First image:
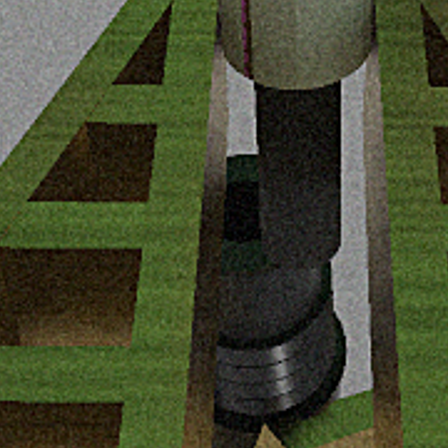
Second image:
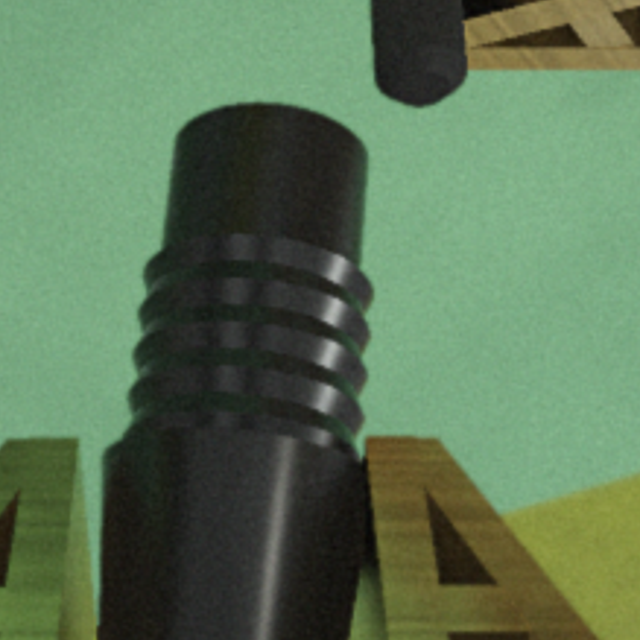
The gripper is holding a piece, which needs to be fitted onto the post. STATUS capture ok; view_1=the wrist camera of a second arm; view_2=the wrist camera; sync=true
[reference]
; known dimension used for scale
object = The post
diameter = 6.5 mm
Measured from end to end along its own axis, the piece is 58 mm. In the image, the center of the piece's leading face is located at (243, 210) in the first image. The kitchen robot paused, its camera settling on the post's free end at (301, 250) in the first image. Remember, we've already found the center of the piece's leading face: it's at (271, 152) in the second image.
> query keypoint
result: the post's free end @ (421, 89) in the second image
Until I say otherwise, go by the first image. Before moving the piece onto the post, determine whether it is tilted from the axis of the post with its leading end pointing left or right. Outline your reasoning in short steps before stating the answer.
Leading end at (243, 210)
30 mm back along its center line: (264, 384)
If it were straight, that would be at (254, 423)
The difference has a component of 10.2 px right
At about 9.64 px/mm, that's 10.2 / 9.64 = 1.1 mm
Its rear end leans asin(1.1 / 30) = 2° that way, so its leading end points left
Answer: left
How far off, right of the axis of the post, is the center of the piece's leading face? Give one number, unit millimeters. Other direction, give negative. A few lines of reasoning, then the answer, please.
Leading end at (243, 210), post at (301, 250)
Gap along the axis ≈ 4.4 mm
Pushed straight on, it lands at (241, 174)
Its miss has a component of 57.0 px left
Scale that way ≈ 11.79 px/mm
Offset = 57.0 / 11.79 = 4.8 mm
Answer: -4.8
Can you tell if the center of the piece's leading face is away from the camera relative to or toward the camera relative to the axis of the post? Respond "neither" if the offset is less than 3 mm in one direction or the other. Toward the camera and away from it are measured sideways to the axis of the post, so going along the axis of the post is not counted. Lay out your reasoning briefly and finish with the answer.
The first image: leading end at (243, 210), post at (301, 250)
The second image: leading end at (271, 152), post at (421, 89)
Let g be the gap along the axis, d the offset away from the first image's camera, and s the offset to the right in the first image
s ≈ -4.8 mm
In the first image it looks -3.6 mm out along the axis: 0.69 g - 0.73 d - 0.02 s = -3.6
In the second image it looks 3.1 mm out along the axis: 0.79 g + 0.26 d + 0.56 s = 3.1
Solving: g = 4.3 mm, d = 9.1 mm
Answer: away
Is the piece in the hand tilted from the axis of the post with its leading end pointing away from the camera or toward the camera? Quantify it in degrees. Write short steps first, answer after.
Leading end at (243, 210)
30 mm back along its center line: (264, 384)
If it were straight, that would be at (254, 423)
The difference has a component of 35.8 px away from the camera
At about 8.14 px/mm, that's 35.8 / 8.14 = 4.4 mm
Its rear end leans asin(4.4 / 30) = 8° that way, so its leading end points toward the camera
Answer: 8° toward
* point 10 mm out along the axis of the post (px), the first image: (303, 333)
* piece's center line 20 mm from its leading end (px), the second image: (243, 426)
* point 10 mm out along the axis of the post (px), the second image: (430, 211)
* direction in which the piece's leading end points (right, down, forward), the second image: [0.10, -0.94, 0.32]
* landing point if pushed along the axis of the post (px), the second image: (270, 101)
